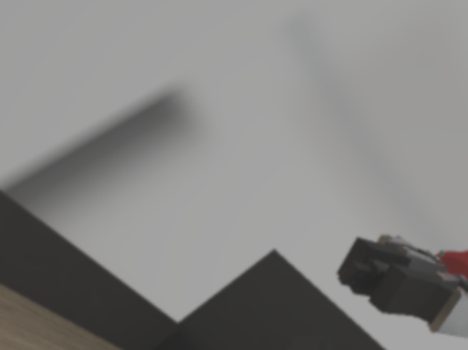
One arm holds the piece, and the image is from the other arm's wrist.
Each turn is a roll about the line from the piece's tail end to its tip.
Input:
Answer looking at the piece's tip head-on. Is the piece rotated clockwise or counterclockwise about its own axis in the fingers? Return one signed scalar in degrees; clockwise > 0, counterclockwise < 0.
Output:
17
